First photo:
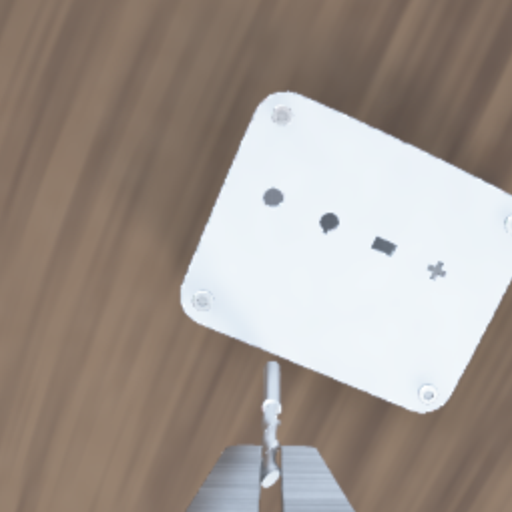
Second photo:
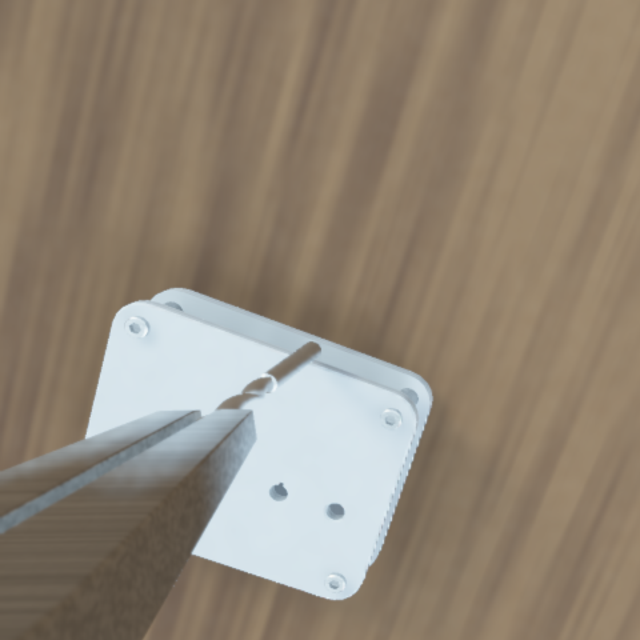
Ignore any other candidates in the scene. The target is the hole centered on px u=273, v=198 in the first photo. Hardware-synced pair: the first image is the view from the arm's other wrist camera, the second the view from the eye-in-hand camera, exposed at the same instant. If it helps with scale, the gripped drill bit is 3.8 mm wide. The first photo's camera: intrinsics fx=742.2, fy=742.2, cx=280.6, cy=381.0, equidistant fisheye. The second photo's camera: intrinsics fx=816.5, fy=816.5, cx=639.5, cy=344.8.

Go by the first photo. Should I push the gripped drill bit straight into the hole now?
No. Shift the gripped drill bit 38 mm up in the image. Then guide it straight in.
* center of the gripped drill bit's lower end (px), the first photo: x=272, y=368
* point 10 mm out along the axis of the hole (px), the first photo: x=273, y=204
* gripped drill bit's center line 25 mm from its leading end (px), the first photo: x=271, y=412
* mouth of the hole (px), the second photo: x=334, y=512
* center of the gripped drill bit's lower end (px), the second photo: x=313, y=349
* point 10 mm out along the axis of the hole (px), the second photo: x=318, y=534
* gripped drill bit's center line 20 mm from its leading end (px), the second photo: x=273, y=378
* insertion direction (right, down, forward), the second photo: [-0.01, -0.27, 0.96]
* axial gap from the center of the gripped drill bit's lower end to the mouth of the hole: 0 mm
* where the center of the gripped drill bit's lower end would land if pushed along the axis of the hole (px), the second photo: x=313, y=349
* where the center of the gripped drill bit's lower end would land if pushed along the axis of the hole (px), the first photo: x=272, y=368
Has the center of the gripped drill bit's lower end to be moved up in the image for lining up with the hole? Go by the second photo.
no
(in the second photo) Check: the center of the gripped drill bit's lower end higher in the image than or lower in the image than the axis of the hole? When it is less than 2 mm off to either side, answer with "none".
higher
